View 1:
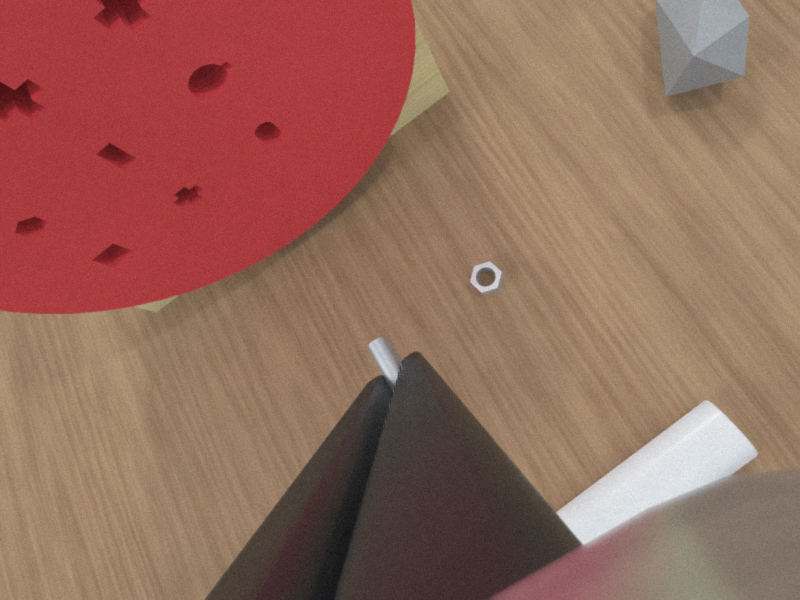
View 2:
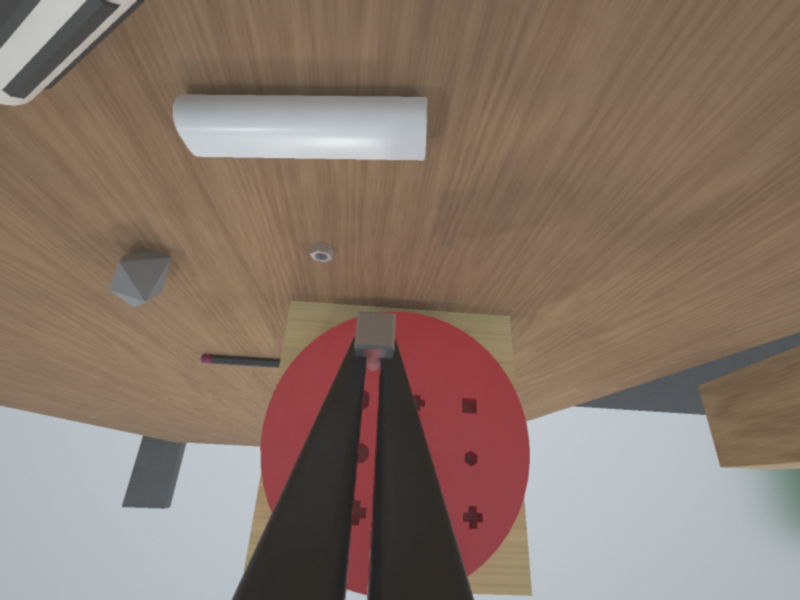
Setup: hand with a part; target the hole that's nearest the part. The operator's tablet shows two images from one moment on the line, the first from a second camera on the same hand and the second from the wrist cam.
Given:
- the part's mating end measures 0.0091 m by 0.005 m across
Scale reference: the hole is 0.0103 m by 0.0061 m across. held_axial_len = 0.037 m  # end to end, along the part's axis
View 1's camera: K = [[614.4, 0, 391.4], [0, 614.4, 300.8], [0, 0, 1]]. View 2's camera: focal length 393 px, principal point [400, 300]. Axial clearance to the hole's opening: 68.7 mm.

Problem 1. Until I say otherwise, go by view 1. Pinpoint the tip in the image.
[378, 342]

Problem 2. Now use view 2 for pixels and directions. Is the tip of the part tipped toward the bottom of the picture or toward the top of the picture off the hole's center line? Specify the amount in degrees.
0°

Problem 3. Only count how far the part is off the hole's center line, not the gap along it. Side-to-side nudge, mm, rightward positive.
-3.9 mm

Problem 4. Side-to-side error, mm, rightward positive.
3.9 mm

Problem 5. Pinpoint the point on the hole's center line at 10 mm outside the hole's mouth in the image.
[363, 396]

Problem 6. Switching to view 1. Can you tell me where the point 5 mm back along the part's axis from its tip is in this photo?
[388, 359]

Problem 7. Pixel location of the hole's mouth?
[268, 133]

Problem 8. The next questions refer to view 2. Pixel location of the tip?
[373, 360]

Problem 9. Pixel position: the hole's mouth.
[364, 399]

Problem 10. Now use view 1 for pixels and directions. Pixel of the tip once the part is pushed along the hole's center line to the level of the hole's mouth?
[265, 147]

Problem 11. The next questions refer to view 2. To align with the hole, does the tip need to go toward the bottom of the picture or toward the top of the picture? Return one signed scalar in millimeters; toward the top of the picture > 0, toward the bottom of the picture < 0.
-3.4

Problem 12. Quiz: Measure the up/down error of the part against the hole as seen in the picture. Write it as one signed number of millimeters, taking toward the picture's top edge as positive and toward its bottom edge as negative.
+3.4 mm

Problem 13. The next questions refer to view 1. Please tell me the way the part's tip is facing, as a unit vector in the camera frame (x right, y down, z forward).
[-0.49, -0.80, 0.34]

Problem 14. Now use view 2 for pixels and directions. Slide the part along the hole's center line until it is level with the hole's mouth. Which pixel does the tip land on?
[371, 393]

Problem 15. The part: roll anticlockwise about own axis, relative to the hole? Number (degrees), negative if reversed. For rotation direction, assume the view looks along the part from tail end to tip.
0

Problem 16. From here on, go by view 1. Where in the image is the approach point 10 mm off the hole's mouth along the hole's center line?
[283, 159]

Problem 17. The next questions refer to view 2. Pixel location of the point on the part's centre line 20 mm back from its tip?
[374, 345]

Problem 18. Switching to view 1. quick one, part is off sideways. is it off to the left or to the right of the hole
to the left
